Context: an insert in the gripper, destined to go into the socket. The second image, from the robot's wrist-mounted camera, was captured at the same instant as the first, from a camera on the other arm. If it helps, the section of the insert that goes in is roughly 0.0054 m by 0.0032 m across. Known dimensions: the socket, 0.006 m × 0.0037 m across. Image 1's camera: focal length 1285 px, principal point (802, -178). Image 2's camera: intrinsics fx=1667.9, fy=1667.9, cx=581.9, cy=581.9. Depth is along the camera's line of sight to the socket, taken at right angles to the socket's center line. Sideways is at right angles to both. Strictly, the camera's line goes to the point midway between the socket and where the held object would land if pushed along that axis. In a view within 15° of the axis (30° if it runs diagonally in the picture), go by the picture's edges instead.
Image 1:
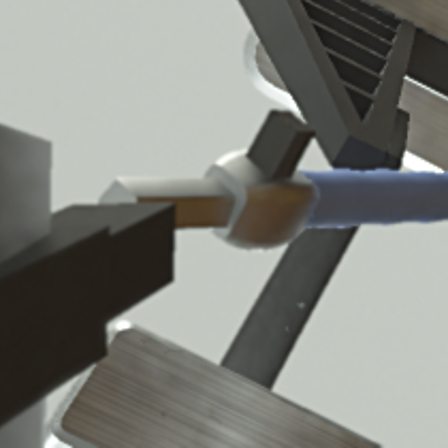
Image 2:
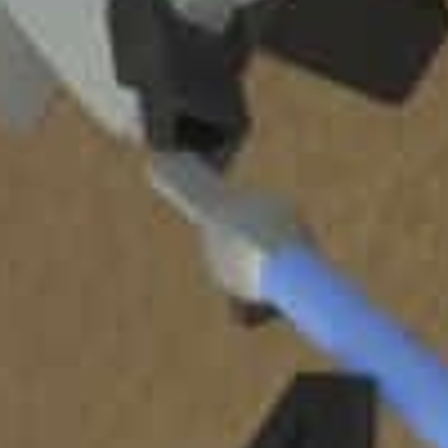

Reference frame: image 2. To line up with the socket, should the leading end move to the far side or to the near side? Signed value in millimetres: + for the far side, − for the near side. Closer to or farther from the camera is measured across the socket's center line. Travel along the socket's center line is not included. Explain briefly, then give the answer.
Image 2: leading end at (168, 169), socket at (199, 136)
Image 1: leading end at (119, 202), socket at (123, 242)
Let g be the gap along the axis, d the offset away from image 2's camera, and s the offset to the right in image 2
s ≈ -3.8 mm
In image 2 it looks 2.8 mm out along the axis: 0.52 g + 0.85 d + 0.02 s = 2.8
In image 1 it looks -3.5 mm across the axis (down is positive): -0.49 d + 0.87 s = -3.5
Solving: g = 4.9 mm, d = 0.4 mm
=> -0.4
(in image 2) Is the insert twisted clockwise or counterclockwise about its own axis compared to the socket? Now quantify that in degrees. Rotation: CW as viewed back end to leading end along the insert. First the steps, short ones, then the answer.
Across its leading end, its midline runs from (146, 177) to (190, 161)
Matched to the socket, that would run from (148, 165) to (188, 172)
So it's rolled about 29° counterclockwise
=> 29° counterclockwise
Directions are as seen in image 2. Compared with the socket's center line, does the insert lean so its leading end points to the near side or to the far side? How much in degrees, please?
4° to the near side
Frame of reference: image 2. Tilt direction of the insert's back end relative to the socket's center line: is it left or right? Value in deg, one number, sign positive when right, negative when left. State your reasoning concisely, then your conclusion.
Leading end at (168, 169)
30 mm back along its center line: (340, 318)
If it were straight, that would be at (200, 345)
The difference has a component of 143.8 px right
At about 10.63 px/mm, that's 143.8 / 10.63 = 13.5 mm
Its back end leans asin(13.5 / 30) = 27° that way, so its leading end points left
=> 27
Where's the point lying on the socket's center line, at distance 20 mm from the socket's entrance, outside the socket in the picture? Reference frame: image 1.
(221, 191)
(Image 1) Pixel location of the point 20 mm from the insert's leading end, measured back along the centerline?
(282, 199)
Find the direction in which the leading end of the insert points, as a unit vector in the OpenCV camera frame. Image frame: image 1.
[-0.40, -0.24, -0.88]
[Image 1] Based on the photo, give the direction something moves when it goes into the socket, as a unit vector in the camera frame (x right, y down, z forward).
[0.02, -0.06, -1.00]
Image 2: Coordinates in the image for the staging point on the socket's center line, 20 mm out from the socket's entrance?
(221, 243)
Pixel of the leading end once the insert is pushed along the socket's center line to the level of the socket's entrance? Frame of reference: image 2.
(163, 143)
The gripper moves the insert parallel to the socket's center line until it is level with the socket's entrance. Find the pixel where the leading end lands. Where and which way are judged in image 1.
(89, 216)
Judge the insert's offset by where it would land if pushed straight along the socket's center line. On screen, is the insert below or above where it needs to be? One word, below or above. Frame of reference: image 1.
above
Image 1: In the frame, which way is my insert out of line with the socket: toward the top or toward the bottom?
top
